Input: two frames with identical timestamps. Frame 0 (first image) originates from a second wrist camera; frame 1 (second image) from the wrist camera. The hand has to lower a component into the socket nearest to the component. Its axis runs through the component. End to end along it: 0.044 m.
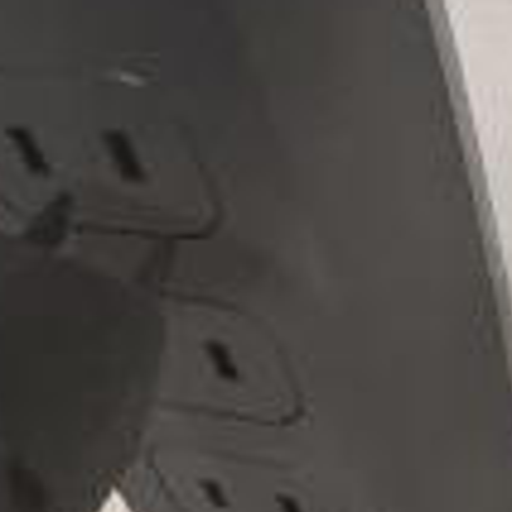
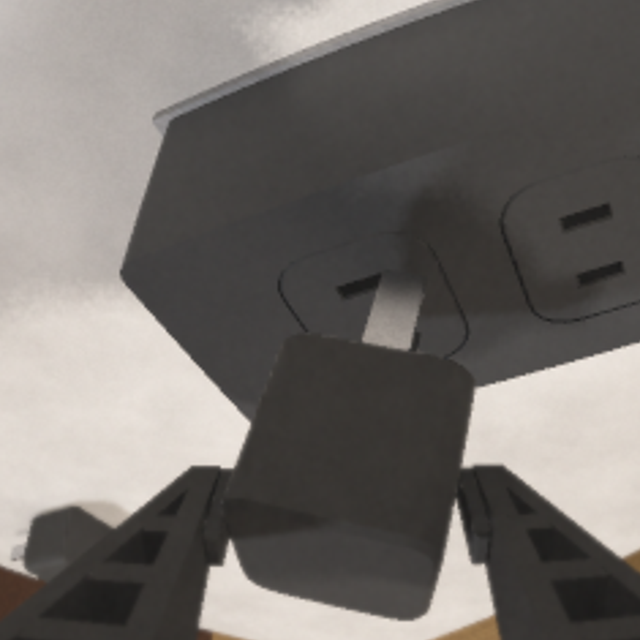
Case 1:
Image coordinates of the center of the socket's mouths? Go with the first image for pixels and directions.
(75,154)

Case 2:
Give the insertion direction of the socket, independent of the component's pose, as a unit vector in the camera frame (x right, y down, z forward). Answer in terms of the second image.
[0.00, -0.72, 0.70]

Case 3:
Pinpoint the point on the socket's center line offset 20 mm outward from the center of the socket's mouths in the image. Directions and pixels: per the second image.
(381,413)

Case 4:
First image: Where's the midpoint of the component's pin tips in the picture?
(117,231)

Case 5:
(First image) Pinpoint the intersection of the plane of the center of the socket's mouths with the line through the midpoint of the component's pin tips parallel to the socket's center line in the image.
(136,197)

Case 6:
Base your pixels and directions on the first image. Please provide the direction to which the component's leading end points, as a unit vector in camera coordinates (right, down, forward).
[0.49, -0.60, 0.64]

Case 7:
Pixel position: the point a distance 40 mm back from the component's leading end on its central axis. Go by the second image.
(337,546)

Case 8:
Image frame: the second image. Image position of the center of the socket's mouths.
(377,312)

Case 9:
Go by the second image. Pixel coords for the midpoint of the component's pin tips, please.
(403,303)

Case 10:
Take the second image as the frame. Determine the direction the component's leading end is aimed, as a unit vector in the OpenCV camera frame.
[0.24, -0.72, 0.65]

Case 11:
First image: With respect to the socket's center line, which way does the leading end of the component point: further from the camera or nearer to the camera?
further

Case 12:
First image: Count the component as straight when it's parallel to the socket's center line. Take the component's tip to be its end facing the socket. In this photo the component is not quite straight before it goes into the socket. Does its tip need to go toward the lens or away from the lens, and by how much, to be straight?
Toward the lens, 13°

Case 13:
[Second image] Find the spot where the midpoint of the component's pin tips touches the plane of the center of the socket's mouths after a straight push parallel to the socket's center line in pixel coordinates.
(401,279)

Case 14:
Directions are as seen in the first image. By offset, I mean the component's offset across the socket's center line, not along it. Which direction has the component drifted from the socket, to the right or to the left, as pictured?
It has drifted to the right.

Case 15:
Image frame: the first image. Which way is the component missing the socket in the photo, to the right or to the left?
It's missing it to the right.

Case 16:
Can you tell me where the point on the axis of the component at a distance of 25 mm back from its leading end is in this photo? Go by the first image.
(4,374)

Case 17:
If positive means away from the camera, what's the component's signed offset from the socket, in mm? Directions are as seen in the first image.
+1.1 mm

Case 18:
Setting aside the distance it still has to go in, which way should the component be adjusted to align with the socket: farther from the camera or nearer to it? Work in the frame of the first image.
Nearer

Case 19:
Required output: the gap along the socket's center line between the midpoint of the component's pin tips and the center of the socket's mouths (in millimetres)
5.3 mm

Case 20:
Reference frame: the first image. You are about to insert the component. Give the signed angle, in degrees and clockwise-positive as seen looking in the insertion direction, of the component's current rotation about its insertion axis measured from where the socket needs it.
+23°

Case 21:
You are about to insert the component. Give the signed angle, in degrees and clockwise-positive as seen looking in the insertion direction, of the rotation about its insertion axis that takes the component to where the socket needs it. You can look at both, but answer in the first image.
-23°

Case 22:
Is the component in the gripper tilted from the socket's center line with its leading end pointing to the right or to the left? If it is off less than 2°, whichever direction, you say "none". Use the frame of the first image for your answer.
right
